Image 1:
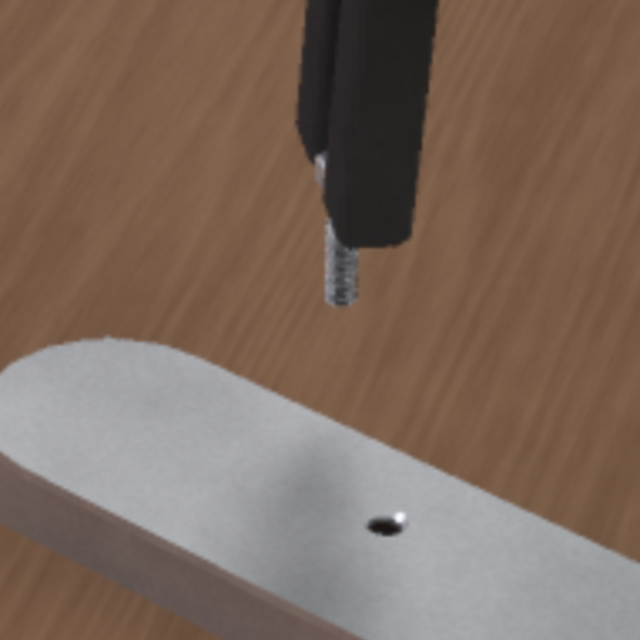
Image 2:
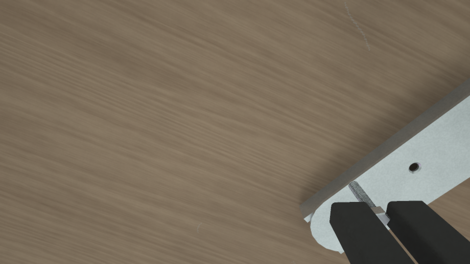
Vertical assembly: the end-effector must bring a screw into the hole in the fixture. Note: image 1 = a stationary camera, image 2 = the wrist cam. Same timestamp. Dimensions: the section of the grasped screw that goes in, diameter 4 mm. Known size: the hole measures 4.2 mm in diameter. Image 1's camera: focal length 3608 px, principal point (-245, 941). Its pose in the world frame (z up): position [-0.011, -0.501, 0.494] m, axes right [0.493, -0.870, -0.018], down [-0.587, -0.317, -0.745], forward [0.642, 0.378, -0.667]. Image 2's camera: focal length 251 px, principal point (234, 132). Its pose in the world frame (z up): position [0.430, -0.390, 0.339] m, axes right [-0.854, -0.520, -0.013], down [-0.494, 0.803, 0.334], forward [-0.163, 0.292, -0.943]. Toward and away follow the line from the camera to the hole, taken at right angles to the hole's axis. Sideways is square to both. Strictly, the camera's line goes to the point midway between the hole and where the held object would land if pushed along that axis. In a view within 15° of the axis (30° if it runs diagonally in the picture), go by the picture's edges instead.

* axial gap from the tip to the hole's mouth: 11.7 mm

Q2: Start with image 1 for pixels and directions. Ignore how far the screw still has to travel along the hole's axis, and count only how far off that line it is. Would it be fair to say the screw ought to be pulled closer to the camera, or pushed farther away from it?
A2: pulled

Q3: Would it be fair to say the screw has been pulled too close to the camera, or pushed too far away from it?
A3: pushed
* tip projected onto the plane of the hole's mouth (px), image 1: (332, 378)
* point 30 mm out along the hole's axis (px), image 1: (411, 308)
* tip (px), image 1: (340, 299)
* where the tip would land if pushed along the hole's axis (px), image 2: (341, 170)
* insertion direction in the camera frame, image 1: [0.02, 0.74, 0.67]
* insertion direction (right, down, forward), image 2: [0.01, -0.33, 0.94]
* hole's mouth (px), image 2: (415, 168)
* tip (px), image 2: (353, 184)

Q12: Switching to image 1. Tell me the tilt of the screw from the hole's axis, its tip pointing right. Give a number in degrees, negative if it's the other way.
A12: 4
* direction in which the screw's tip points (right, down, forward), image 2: [0.00, -0.40, 0.92]
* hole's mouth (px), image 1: (385, 522)
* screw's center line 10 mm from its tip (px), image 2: (365, 201)

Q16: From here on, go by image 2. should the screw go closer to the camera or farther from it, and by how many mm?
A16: farther from the camera, 23.2 mm

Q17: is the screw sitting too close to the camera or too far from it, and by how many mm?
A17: too close to the camera, 23.2 mm

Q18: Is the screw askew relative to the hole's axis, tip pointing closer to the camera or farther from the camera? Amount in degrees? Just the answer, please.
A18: 3 degrees closer
